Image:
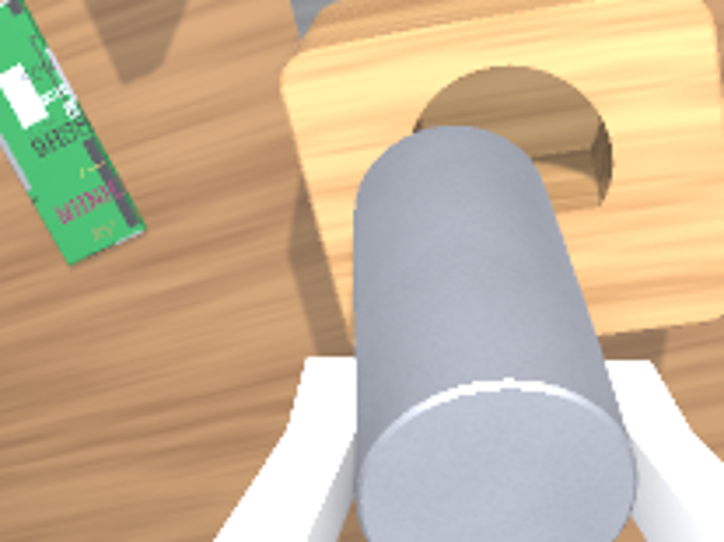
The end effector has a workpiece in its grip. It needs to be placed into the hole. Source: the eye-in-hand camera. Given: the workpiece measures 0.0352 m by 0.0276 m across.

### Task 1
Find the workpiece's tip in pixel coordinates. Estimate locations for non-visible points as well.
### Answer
x=451, y=214
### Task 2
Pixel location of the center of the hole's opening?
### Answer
x=510, y=163
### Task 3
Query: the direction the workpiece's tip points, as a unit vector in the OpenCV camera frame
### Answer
[0.00, -0.60, 0.80]
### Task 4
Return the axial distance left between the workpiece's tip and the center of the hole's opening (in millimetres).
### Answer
4
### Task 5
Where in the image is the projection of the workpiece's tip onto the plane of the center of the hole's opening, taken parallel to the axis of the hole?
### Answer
x=452, y=206
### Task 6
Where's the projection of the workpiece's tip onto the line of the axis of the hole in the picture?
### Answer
x=510, y=170
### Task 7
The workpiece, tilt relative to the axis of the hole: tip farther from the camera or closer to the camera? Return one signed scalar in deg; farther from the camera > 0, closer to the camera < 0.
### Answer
-2
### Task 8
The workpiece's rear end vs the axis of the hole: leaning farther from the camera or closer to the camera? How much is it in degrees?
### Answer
2 degrees farther
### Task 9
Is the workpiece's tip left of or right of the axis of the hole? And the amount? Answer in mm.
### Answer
10 mm left
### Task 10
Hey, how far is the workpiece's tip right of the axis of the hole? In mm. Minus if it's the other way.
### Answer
-10
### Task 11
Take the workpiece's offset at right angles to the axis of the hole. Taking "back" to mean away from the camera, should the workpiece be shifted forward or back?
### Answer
forward
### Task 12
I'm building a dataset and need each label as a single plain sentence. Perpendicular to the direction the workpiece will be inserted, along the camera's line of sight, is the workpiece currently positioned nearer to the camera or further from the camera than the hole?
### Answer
It is positioned further from the camera.
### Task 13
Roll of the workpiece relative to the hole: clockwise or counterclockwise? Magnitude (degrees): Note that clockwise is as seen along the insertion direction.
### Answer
14 degrees clockwise
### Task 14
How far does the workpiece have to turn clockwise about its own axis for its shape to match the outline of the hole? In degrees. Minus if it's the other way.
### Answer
-14
